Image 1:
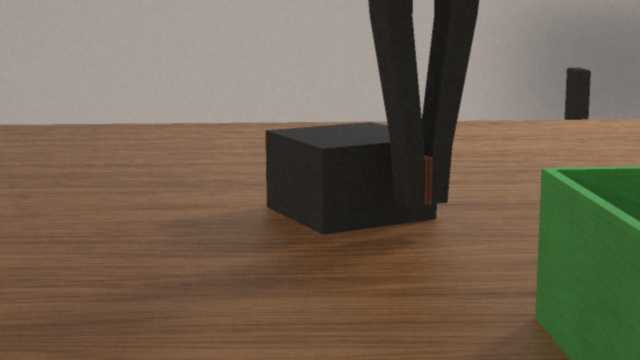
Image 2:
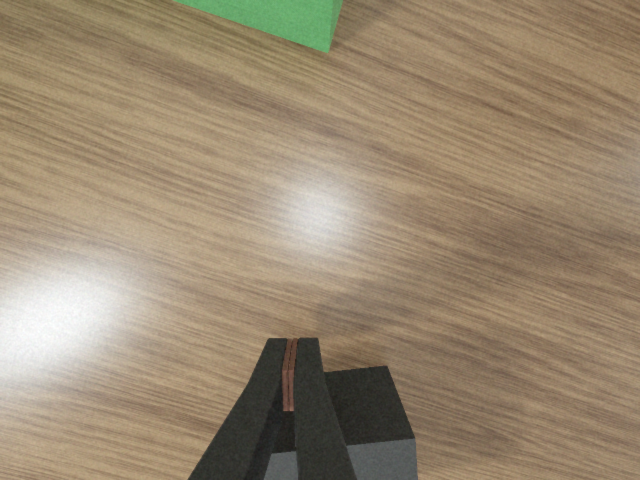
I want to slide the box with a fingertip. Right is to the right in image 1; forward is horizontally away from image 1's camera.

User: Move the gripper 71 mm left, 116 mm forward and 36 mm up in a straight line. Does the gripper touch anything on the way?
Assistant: Yes.
